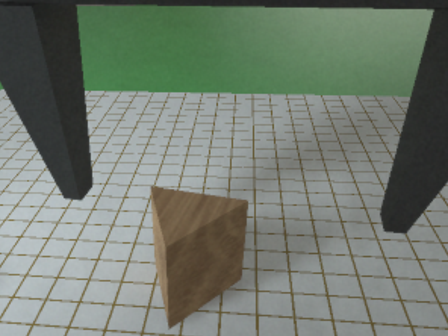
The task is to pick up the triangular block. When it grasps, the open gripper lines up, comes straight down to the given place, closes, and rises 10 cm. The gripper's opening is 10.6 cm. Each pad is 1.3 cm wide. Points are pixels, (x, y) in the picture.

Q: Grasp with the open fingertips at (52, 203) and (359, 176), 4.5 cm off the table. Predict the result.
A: The fingers miss it, and close on air.
